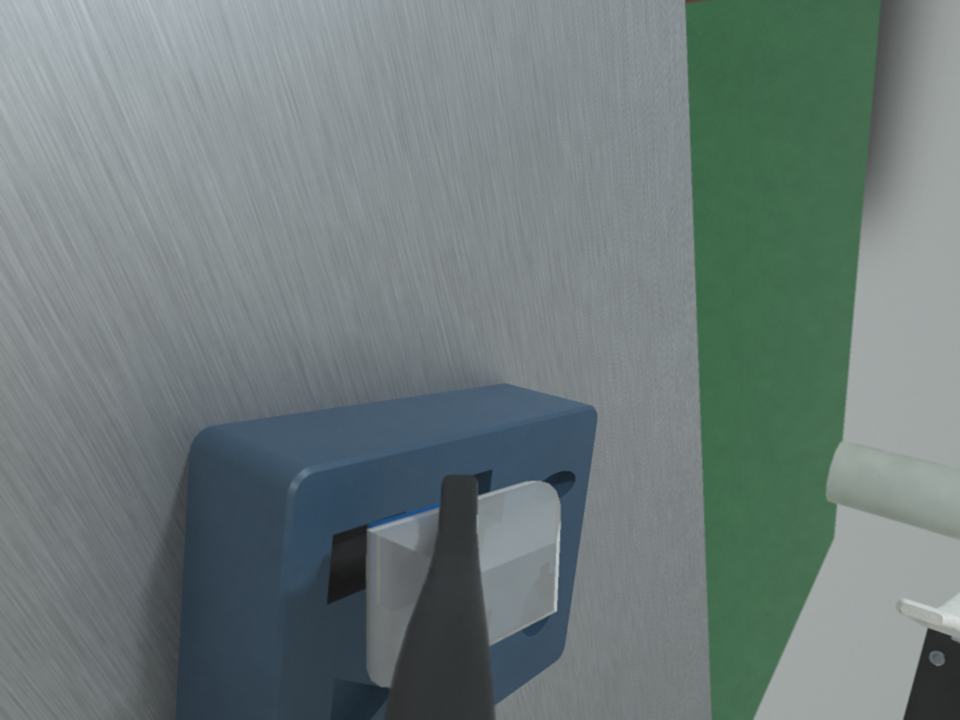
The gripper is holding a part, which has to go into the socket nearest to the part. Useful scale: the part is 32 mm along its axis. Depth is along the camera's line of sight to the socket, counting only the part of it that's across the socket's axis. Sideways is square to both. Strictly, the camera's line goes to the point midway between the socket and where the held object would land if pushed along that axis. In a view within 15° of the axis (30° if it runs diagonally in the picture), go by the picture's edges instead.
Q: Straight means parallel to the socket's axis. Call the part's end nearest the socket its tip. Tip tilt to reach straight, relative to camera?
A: 8° toward the camera.

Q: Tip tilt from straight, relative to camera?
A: 8° away from the camera.

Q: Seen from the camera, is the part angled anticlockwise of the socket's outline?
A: Yes

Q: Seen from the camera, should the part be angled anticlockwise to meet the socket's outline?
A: No

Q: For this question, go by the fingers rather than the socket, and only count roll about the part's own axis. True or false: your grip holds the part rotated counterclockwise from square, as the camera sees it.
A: False

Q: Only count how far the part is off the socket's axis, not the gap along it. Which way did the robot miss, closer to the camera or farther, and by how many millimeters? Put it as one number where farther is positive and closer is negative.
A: -3.0 mm

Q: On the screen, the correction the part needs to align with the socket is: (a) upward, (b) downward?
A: (b) downward

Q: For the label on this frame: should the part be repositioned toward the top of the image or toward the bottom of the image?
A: Bottom

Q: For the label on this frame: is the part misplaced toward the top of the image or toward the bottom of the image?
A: Top
